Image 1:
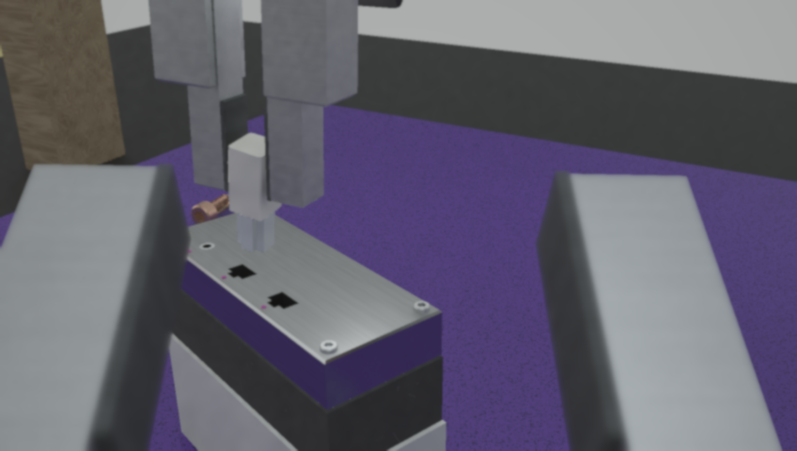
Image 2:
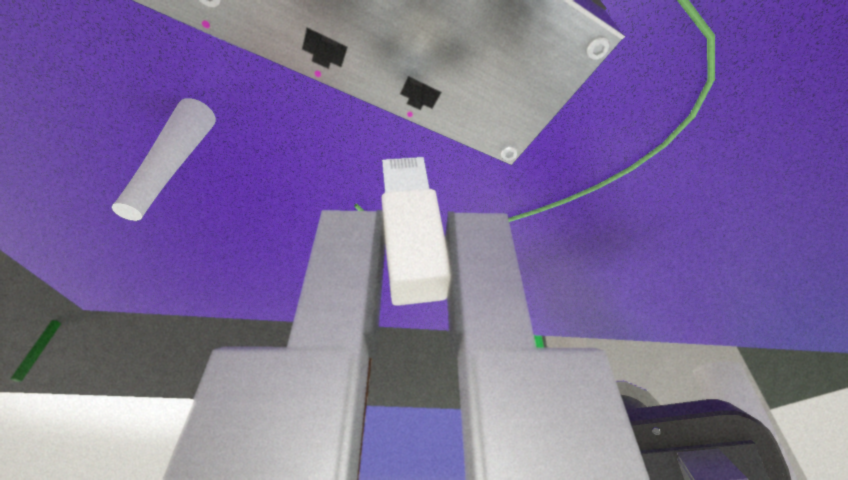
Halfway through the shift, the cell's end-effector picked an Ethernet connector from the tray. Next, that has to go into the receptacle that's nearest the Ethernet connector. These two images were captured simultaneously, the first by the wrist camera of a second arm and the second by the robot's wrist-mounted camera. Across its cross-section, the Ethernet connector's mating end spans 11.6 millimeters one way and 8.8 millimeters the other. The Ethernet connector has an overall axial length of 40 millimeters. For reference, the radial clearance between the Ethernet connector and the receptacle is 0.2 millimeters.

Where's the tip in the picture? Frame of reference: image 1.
[255, 243]

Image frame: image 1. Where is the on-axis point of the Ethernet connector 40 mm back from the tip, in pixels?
[255, 145]

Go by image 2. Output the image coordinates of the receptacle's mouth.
[420, 93]

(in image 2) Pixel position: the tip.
[403, 166]

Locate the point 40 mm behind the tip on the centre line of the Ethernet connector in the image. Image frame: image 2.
[420, 290]

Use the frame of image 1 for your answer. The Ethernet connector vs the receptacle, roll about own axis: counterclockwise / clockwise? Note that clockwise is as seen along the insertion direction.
counterclockwise

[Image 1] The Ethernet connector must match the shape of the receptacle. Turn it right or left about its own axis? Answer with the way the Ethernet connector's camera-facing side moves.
left

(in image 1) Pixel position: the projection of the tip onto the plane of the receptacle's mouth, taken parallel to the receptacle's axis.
[261, 307]

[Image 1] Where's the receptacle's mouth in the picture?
[282, 300]

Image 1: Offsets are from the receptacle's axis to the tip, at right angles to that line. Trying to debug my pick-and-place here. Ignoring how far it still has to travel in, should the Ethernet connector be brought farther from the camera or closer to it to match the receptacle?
Farther

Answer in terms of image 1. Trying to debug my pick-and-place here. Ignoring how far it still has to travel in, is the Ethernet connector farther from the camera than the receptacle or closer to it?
Closer

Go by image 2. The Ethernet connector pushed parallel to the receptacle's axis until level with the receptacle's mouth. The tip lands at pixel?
[407, 114]

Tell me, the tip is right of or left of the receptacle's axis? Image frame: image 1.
left

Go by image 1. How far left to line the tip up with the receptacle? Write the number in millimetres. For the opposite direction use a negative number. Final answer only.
-8

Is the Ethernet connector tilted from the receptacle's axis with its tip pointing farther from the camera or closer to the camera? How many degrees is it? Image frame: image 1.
farther, 9°

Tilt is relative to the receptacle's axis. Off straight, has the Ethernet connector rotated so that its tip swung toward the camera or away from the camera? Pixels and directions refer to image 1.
Away from the camera

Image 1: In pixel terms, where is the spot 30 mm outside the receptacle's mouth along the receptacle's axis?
[277, 229]

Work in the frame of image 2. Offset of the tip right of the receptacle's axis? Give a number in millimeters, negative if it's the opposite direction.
-4

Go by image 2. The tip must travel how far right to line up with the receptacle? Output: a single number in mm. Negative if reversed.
+4

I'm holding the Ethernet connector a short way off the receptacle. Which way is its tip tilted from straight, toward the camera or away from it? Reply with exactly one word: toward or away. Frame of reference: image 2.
toward

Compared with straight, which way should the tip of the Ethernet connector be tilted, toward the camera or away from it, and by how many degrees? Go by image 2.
Away from the camera, 4°
